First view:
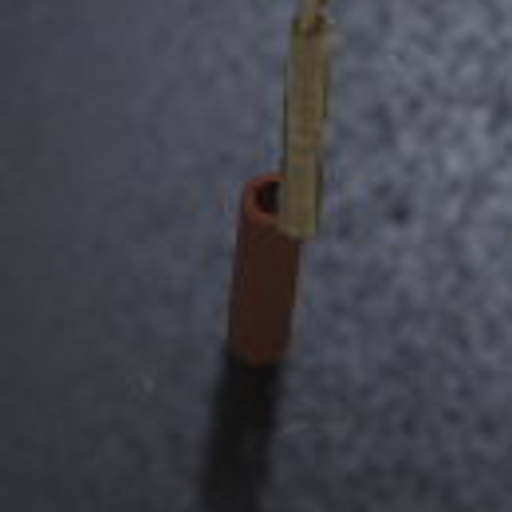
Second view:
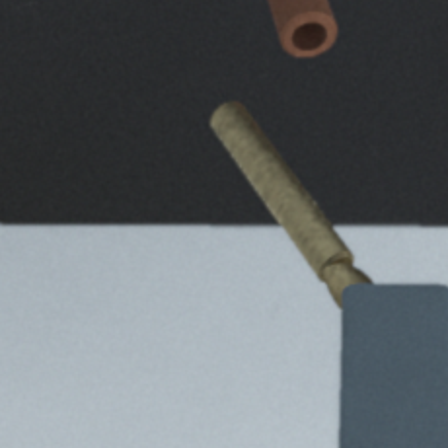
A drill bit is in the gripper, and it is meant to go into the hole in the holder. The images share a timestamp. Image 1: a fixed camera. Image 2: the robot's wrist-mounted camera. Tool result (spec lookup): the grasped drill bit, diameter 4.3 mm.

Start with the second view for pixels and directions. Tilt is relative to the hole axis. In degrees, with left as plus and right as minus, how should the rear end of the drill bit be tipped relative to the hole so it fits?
+16°
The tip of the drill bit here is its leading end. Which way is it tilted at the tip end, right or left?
left
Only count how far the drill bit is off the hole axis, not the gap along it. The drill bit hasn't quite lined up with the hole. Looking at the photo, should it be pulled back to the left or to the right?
It should be pulled back to the right.
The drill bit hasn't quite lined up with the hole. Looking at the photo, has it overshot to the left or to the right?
It has overshot to the left.
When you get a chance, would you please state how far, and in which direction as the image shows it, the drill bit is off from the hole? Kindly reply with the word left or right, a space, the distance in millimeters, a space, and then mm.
left 12.0 mm
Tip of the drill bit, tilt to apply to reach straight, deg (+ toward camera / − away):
-4°
